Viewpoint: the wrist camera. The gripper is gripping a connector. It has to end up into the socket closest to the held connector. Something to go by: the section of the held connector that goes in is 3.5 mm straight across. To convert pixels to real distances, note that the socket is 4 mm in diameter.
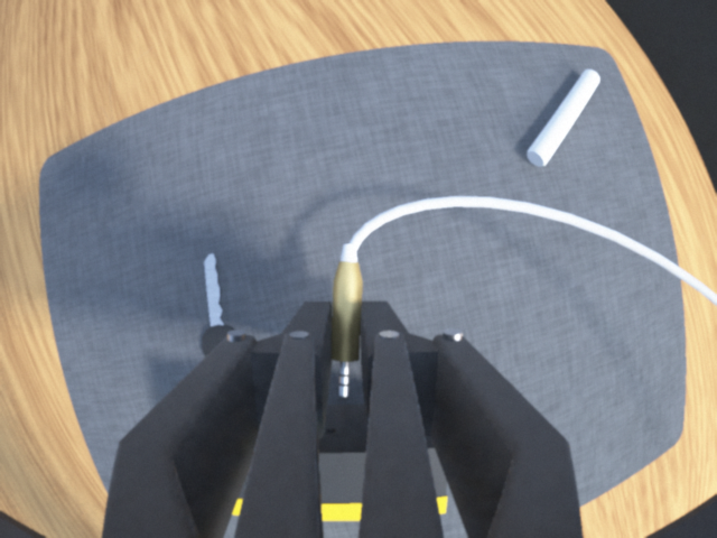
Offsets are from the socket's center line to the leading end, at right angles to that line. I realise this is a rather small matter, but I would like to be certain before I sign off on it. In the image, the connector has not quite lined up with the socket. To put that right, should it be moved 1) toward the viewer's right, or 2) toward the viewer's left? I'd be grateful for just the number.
2

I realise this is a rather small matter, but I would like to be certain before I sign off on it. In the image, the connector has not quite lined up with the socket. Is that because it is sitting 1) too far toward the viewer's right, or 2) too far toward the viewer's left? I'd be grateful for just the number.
1

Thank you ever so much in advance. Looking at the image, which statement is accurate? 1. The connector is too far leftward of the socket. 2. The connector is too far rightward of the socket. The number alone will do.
2

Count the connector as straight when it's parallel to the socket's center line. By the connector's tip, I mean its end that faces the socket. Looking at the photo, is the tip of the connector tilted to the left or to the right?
To the left.

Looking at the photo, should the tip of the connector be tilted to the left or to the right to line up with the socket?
To the right.

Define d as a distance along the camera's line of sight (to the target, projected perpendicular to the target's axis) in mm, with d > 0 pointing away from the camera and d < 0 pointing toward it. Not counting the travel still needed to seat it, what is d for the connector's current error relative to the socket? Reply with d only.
5.9
